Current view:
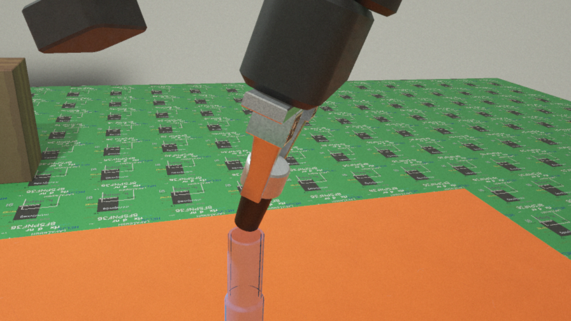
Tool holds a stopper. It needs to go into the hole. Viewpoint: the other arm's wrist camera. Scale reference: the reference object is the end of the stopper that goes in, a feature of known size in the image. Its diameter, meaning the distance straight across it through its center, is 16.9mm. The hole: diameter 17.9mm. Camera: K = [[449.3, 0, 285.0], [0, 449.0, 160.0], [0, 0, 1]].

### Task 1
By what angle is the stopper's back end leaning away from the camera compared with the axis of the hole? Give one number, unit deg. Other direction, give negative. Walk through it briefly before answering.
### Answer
Bottom at x=246, y=222
10 mm back along its center line: x=251, y=209
If it were straight, that would be at x=247, y=207
The difference has a component of 1.6 px towards the camera
At about 0.87 px/mm, that's 1.6 / 0.87 = 1.8 mm
Its back end leans asin(1.8 / 10) = 10° that way, so its bottom points away from the camera
=> -10

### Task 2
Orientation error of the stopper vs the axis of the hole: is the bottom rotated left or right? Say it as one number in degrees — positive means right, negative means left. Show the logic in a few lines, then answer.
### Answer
Bottom at x=246, y=222
10 mm back along its center line: x=251, y=209
If it were straight, that would be at x=247, y=207
The difference has a component of 4.5 px right
At about 1.77 px/mm, that's 4.5 / 1.77 = 2.5 mm
Its back end leans asin(2.5 / 10) = 14° that way, so its bottom points left
=> -14
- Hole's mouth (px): x=246, y=234
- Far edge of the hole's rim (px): x=246, y=226
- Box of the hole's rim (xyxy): [230, 226, 261, 242]
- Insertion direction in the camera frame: [-0.06, 0.92, 0.39]
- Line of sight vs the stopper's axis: 49°
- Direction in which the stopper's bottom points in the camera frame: [-0.32, 0.79, 0.52]

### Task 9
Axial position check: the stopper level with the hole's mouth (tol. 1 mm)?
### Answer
No
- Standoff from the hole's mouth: 8.0 mm
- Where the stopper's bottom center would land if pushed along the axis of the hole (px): x=246, y=234
